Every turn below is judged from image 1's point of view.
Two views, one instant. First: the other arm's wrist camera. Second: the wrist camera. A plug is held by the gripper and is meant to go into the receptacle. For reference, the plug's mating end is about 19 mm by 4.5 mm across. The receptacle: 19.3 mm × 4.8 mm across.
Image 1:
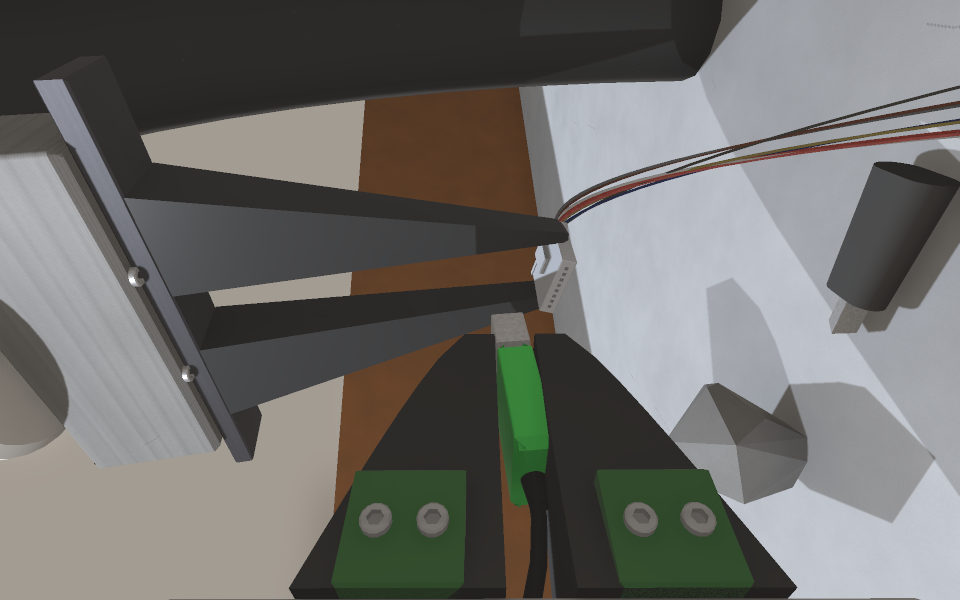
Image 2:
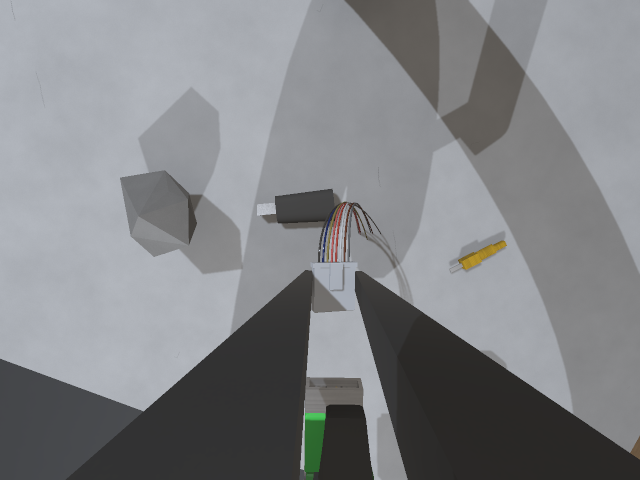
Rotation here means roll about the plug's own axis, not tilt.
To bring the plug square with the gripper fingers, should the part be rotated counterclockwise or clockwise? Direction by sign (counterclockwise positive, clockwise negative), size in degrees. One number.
16
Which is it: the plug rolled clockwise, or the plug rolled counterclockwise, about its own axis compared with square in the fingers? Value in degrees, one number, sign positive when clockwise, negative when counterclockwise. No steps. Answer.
16
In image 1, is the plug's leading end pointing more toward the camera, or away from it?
Toward
